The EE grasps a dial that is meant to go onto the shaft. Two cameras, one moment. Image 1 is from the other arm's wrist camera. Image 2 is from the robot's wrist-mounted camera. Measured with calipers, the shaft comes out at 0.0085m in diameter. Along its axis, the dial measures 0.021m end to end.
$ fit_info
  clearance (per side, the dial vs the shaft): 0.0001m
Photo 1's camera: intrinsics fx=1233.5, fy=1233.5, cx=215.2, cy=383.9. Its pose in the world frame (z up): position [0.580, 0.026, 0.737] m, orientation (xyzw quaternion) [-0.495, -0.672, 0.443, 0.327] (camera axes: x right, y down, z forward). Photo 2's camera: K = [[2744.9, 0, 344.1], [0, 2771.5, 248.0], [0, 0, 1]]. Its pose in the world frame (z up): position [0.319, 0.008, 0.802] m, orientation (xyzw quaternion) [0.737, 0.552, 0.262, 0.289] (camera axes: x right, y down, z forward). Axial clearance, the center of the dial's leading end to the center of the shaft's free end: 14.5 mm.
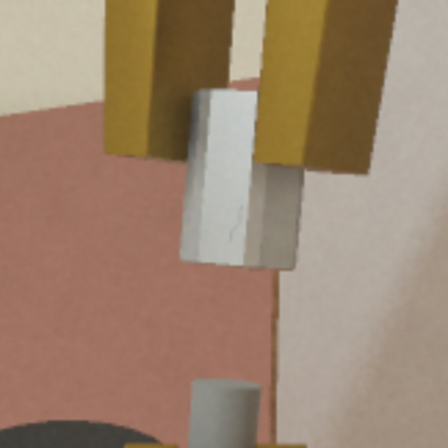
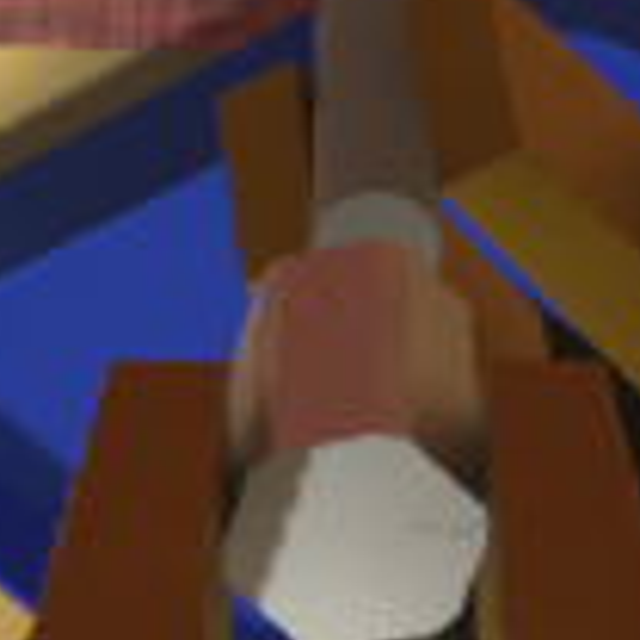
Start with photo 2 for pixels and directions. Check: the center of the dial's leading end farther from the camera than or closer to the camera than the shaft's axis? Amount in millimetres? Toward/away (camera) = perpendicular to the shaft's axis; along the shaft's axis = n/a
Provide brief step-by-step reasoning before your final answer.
Photo 2: leading end at (355, 339), shaft at (376, 249)
Photo 1: leading end at (237, 265), shaft at (227, 383)
Let g be the gap along the axis, d the offset away from photo 2's camera, and s the offset to the right in photo 2
s ≈ -1.3 mm
In photo 2 it looks 5.4 mm out along the axis: 0.51 g + 0.86 d + 0.01 s = 5.4
In photo 1 it looks 14.7 mm out along the axis: 0.99 g - 0.12 d - 0.07 s = 14.7
Solving: g = 14.5 mm, d = -2.3 mm
So: Closer, 2.3 mm
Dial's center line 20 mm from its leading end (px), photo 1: (250, 101)
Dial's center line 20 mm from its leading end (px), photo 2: (354, 540)
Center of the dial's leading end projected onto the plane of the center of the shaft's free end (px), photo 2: (355, 219)
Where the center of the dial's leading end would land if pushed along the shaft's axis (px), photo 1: (227, 380)
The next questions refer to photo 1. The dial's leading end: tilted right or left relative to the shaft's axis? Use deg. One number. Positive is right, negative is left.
0
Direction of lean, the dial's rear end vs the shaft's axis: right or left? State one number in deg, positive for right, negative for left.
0
